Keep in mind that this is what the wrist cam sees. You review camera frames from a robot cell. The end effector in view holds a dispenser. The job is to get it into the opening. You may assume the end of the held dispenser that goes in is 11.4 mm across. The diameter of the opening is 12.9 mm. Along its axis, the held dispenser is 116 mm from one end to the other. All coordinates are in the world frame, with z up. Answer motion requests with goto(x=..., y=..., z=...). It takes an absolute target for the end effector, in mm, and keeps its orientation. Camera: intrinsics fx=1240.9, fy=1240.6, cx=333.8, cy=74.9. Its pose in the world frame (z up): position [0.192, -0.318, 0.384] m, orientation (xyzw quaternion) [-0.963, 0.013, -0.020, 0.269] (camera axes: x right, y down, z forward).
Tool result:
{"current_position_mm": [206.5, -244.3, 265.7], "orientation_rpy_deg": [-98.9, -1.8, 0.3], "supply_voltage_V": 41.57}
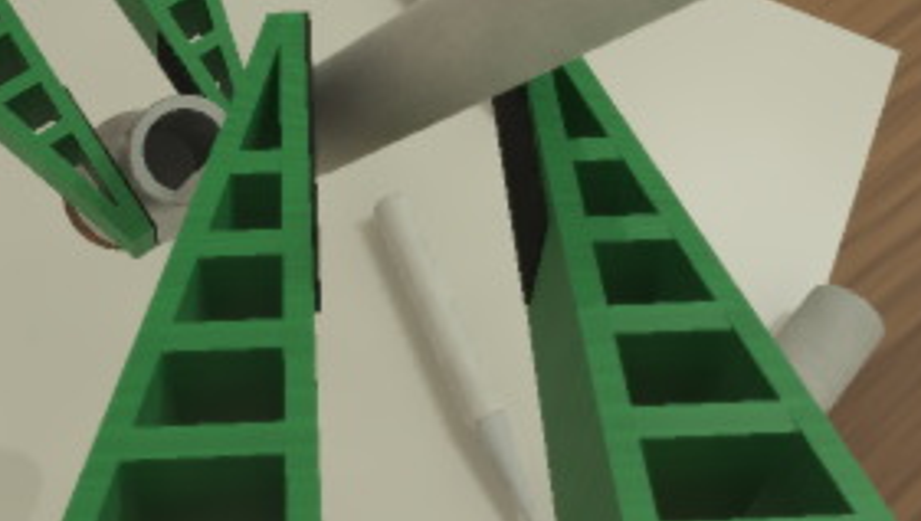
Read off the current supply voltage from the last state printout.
41.57 V

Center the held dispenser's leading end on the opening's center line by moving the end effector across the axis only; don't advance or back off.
goto(x=207.1, y=-237.8, z=268.3)
